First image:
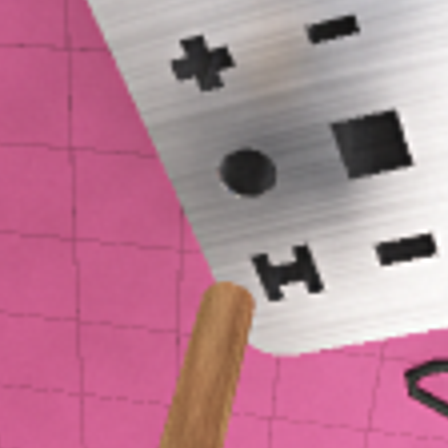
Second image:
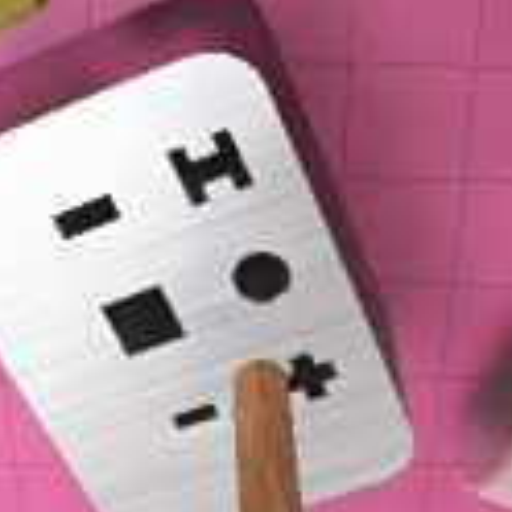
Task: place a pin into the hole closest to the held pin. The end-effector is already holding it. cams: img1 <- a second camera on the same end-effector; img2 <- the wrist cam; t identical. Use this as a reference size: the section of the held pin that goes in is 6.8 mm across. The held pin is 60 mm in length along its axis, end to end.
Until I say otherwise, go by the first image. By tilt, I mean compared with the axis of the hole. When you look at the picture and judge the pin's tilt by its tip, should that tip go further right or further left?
The tip should go further left.
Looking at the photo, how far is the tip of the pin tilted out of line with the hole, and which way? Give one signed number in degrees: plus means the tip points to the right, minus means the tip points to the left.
2°
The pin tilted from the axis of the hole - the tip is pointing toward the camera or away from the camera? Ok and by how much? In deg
away, 1°
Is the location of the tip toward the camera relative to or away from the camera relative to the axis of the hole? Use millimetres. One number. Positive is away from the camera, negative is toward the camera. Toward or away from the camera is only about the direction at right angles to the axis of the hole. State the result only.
1.6
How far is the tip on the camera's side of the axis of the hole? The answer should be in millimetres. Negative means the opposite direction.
-1.6
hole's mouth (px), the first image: (247, 173)
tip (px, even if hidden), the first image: (229, 299)
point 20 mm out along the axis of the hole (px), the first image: (231, 252)
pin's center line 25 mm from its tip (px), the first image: (195, 430)
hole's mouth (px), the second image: (262, 278)
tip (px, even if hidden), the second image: (260, 377)
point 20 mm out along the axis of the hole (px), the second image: (264, 354)
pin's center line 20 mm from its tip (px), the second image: (268, 483)
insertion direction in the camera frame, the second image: [-0.02, -0.66, 0.76]
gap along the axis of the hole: 27.9 mm
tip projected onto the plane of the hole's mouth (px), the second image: (256, 267)
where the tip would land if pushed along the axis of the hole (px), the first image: (252, 184)
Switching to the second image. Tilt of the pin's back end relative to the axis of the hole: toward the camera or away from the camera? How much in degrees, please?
away, 1°
